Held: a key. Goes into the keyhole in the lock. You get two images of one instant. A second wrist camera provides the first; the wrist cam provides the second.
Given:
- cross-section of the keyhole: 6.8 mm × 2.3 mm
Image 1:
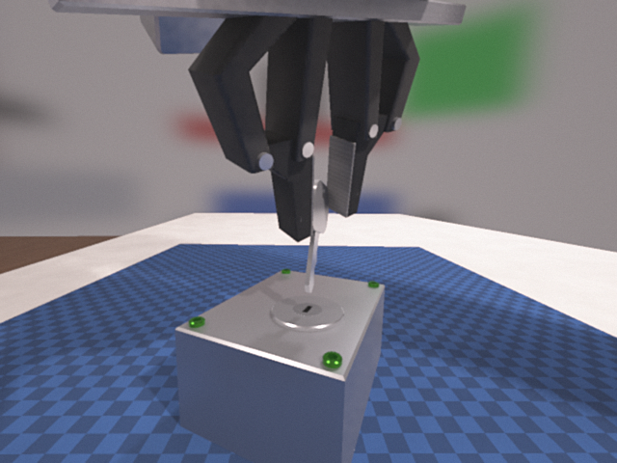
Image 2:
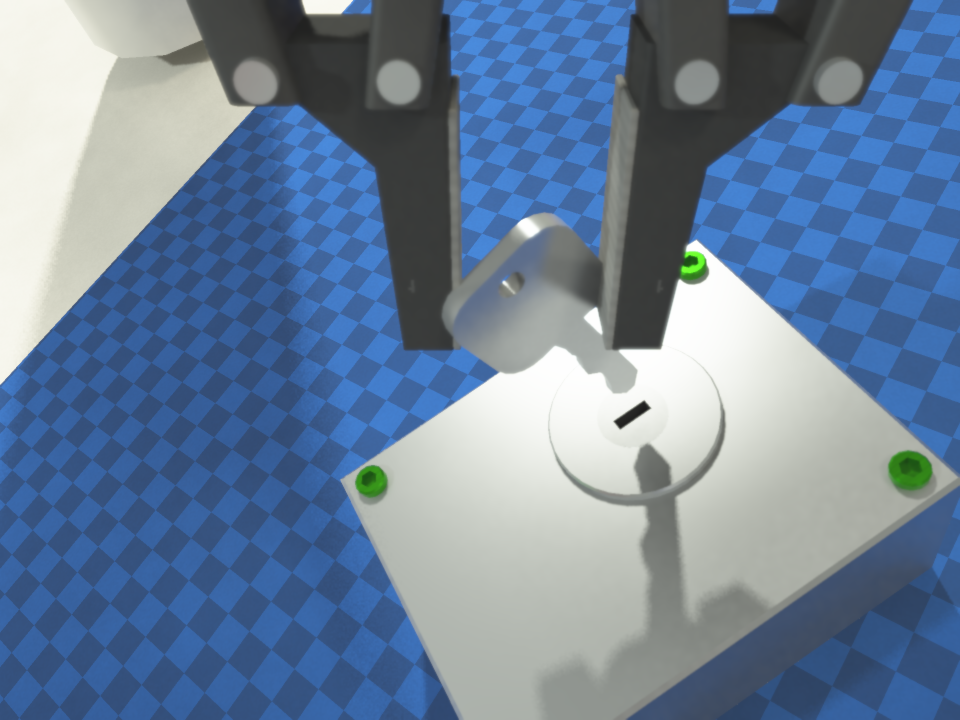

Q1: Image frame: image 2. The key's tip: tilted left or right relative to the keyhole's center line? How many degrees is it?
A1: 14° right

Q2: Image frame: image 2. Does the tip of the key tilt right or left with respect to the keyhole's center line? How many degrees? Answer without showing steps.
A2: 14° right

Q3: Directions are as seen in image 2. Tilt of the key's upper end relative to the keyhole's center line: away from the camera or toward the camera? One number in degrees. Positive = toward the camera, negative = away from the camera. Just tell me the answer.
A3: 5

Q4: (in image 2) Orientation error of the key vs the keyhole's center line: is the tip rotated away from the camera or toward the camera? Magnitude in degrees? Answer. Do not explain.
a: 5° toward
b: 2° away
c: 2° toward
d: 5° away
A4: d

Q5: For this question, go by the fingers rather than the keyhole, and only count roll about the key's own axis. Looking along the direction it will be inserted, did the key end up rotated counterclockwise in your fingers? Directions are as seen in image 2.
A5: Yes

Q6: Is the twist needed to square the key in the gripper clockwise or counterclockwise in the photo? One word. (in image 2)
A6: clockwise

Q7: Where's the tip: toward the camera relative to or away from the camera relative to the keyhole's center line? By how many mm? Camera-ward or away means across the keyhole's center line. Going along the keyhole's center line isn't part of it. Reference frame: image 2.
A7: 1 mm away

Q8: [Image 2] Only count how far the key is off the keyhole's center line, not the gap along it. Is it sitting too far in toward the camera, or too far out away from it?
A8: Too far out away from it

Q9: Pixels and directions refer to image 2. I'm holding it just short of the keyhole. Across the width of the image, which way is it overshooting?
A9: To the right.

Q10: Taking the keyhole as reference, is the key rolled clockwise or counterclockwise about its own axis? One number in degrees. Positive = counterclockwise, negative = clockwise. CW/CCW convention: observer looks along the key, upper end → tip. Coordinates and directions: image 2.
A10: 2

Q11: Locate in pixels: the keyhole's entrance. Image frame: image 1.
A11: [307, 309]

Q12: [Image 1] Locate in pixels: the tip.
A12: [308, 292]

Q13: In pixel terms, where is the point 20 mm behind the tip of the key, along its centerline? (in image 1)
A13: [314, 244]

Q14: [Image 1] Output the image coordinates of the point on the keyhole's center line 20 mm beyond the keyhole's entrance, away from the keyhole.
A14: [308, 263]

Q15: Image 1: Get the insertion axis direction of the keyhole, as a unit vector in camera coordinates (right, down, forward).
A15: [-0.02, 0.99, 0.15]

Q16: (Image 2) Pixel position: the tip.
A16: [627, 385]

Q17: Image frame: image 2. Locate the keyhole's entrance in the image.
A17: [632, 414]

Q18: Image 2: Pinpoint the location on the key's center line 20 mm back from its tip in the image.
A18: [577, 341]

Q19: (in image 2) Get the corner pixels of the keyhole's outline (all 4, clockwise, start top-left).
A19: [612, 421], [644, 399], [651, 408], [620, 430]

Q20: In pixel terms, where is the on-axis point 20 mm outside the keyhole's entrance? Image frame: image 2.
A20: [611, 355]

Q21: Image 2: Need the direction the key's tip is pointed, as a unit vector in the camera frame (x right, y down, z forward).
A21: [0.51, 0.35, 0.78]

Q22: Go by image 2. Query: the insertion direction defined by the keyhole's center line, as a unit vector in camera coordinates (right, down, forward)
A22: [0.31, 0.52, 0.80]

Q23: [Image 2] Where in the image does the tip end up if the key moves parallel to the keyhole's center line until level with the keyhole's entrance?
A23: [635, 408]

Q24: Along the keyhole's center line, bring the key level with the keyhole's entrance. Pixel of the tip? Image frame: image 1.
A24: [308, 310]
